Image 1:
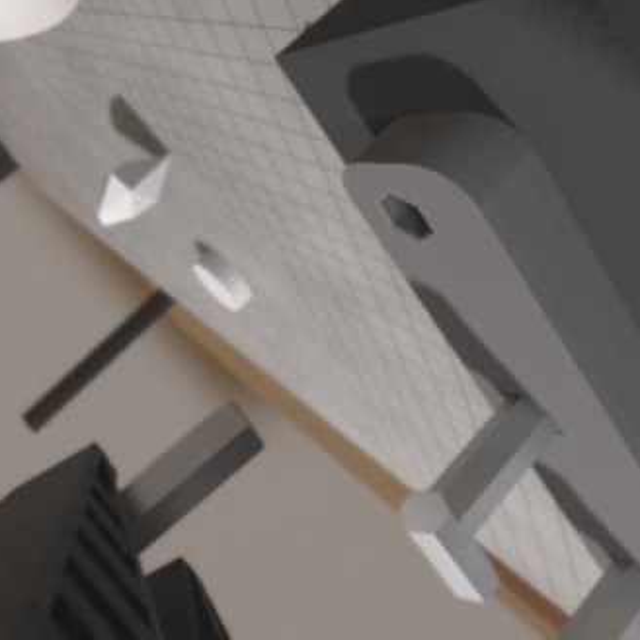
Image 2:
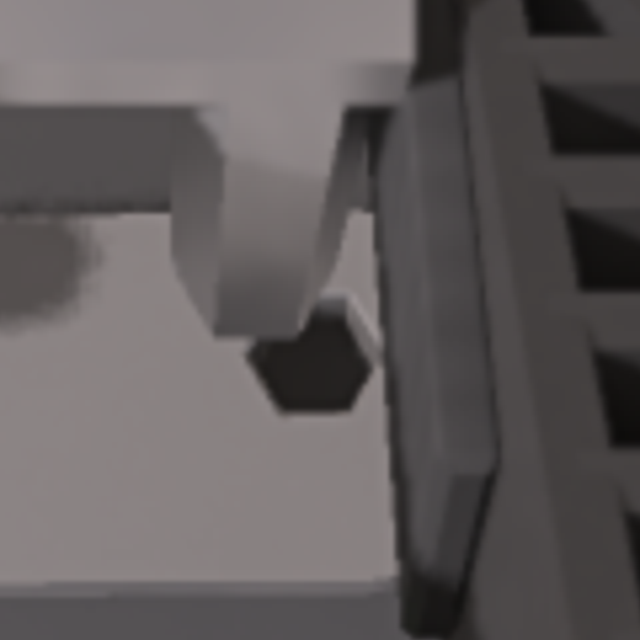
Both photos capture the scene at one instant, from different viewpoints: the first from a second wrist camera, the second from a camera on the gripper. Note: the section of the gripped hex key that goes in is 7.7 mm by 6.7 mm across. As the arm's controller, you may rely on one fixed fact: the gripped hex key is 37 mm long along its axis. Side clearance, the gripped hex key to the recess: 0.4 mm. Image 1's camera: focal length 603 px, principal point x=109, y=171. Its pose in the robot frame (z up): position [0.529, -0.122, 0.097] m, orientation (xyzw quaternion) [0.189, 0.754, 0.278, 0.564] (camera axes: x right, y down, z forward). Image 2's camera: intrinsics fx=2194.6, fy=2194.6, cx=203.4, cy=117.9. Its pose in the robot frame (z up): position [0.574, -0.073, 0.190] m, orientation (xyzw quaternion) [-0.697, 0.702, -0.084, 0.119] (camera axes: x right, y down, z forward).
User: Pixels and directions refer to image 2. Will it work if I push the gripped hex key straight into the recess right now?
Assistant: Not yet. Swing the gripped hex key's back end 4° left and 4° toward the bottom of the picture, pivoting on its leading end. Move the gripped hex key 3 mm right and 3 mm toward the top of the picture. Then guide it straight in.
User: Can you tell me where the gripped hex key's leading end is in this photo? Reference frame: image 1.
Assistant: x=247, y=421
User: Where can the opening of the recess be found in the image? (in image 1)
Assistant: x=403, y=217
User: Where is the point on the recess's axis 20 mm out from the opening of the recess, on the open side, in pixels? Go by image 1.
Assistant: x=309, y=311
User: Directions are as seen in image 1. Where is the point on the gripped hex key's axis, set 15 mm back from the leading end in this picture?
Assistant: x=154, y=499
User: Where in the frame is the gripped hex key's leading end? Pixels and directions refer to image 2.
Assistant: x=253, y=271
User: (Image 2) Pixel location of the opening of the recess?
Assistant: x=315, y=352
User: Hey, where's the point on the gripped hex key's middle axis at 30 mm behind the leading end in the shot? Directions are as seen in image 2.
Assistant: x=283, y=24
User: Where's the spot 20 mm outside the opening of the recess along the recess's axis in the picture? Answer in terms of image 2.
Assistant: x=314, y=286
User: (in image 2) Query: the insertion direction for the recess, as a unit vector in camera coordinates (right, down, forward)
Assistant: [0.05, 0.28, 0.96]
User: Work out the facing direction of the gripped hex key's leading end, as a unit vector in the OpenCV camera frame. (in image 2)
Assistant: [-0.01, 0.35, 0.94]
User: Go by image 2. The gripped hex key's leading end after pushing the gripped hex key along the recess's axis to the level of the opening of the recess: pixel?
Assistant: x=270, y=396
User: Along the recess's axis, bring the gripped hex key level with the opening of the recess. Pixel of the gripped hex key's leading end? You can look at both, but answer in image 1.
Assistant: x=428, y=234
